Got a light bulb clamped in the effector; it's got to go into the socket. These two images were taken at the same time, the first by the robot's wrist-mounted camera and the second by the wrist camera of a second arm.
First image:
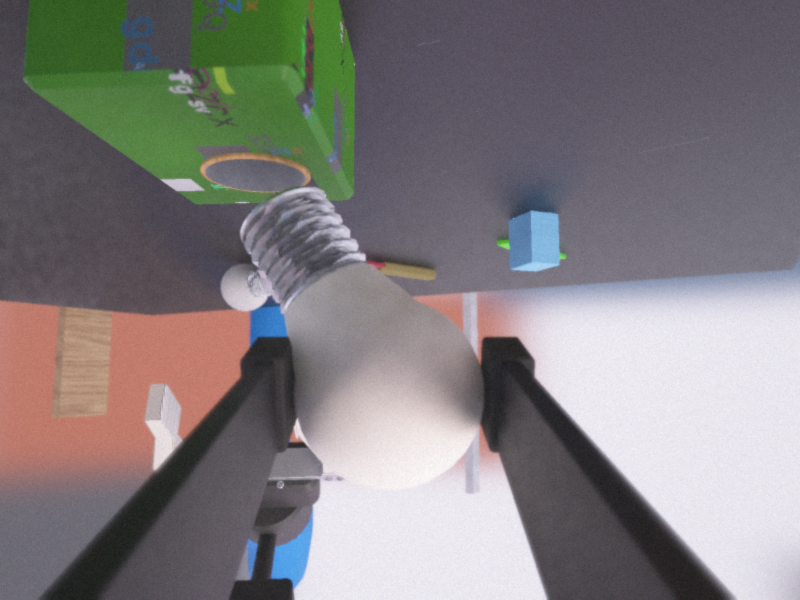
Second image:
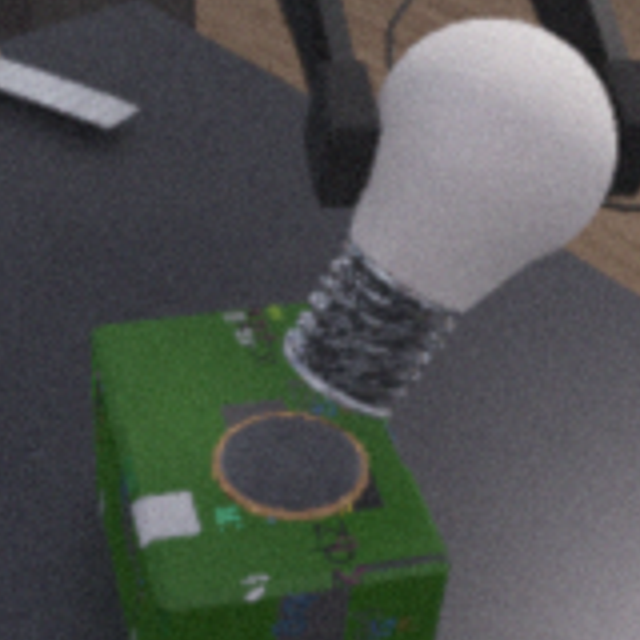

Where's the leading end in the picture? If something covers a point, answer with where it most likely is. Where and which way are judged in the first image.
(282, 216)

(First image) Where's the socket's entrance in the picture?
(256, 176)

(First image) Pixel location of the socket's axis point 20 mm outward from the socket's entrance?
(254, 246)

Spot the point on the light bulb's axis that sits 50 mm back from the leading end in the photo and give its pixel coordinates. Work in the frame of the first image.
(379, 375)

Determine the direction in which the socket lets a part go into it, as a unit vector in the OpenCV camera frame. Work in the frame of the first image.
[0.00, -0.99, 0.12]

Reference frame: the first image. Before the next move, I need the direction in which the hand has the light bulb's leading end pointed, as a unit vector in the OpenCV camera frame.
[-0.52, -0.81, 0.28]

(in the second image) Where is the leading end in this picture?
(335, 381)

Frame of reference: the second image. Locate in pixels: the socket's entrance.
(291, 461)

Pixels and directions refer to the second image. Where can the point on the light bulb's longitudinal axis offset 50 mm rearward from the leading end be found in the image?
(479, 163)

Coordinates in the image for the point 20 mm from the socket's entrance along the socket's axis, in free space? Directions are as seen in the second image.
(297, 380)

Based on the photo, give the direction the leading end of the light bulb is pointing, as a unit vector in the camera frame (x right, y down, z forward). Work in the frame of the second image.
[-0.49, 0.78, 0.39]

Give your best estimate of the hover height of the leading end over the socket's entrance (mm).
13 mm

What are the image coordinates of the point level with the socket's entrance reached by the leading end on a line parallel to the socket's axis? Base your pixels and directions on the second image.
(329, 433)

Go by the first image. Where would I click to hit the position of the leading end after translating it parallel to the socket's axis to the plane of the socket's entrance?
(283, 167)

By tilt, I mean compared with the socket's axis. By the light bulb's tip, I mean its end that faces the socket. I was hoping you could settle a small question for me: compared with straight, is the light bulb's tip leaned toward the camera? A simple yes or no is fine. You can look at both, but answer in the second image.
Yes

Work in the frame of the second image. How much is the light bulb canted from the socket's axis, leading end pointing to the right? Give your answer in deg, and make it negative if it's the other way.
-27.5

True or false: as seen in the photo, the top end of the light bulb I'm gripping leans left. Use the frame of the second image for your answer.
False

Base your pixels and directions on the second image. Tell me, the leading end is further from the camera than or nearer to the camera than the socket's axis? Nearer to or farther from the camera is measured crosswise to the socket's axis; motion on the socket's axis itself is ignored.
further

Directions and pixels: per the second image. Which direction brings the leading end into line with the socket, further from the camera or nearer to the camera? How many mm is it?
nearer, 9 mm

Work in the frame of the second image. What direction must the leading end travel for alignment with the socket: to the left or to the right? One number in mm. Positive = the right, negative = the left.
-7

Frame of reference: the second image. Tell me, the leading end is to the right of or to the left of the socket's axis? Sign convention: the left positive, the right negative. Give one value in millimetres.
-7

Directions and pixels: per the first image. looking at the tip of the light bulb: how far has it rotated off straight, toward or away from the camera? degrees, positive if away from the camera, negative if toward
+18.8°

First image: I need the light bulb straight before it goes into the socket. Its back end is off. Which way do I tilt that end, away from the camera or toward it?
Away from the camera.

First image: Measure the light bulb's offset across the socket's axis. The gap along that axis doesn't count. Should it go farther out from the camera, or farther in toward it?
Farther out from the camera, 9 mm.

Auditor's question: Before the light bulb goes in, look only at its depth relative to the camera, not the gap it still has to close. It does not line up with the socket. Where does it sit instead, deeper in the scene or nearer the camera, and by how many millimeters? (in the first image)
Nearer the camera, 9 mm
